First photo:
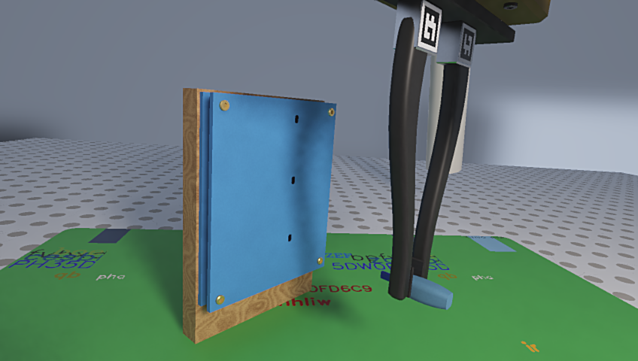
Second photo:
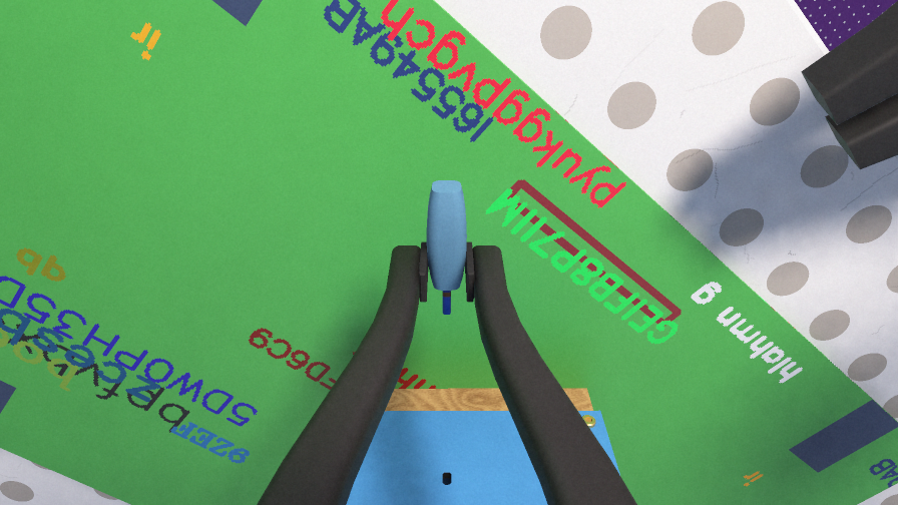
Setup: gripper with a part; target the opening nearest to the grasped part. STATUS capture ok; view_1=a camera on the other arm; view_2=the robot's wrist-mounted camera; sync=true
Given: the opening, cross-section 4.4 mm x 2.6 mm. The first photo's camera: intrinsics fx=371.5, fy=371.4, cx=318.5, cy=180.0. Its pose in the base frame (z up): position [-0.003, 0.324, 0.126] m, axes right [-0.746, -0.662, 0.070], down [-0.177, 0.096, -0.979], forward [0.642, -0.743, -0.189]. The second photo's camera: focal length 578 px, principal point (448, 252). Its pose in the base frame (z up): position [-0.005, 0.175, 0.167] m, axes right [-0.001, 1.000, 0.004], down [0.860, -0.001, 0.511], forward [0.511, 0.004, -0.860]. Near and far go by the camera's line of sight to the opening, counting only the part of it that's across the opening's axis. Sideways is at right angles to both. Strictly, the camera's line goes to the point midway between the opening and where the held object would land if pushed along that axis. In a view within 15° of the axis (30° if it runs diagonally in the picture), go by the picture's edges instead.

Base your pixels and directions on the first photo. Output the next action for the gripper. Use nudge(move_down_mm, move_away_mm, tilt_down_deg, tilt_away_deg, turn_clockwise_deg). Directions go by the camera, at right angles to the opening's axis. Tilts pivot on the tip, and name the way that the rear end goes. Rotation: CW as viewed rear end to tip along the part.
nudge(0.0, 0.0, 0, 0, 0)
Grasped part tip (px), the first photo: (381, 274)
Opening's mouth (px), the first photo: (289, 237)
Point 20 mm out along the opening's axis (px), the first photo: (314, 247)
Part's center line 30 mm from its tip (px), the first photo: (440, 297)
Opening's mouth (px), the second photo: (446, 478)
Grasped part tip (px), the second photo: (446, 310)
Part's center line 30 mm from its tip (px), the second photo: (446, 202)
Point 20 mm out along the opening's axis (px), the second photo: (446, 432)
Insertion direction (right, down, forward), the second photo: [0.00, 0.86, 0.51]
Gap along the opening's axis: 63.7 mm
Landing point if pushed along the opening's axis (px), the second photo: (446, 478)
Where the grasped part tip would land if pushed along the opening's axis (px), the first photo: (289, 237)
